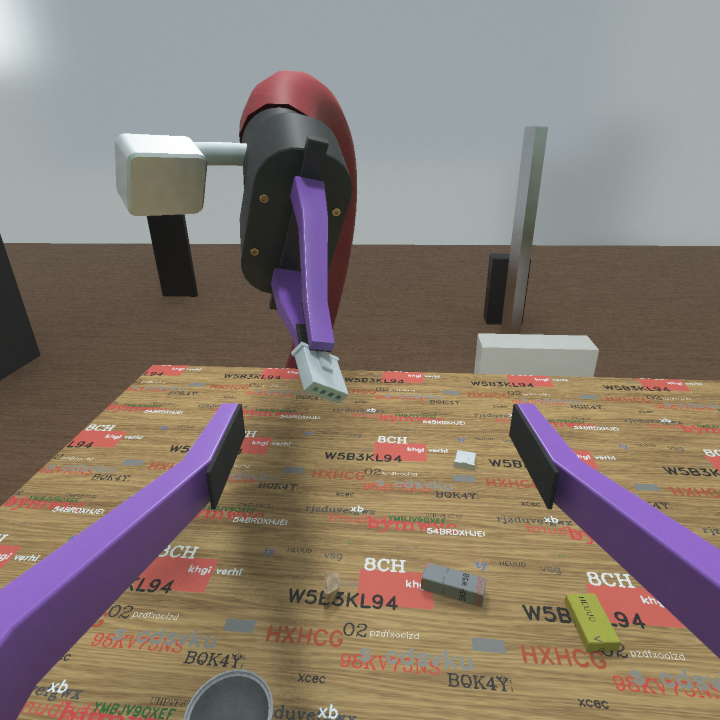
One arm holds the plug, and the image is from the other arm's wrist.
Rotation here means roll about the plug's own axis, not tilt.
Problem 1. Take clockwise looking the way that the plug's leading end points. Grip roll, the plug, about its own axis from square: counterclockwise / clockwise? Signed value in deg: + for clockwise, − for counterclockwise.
-26
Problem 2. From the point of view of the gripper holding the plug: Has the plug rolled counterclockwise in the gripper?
Yes
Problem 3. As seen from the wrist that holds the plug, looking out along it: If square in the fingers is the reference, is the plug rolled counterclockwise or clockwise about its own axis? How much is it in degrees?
26 degrees counterclockwise
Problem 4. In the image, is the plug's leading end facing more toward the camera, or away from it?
Toward
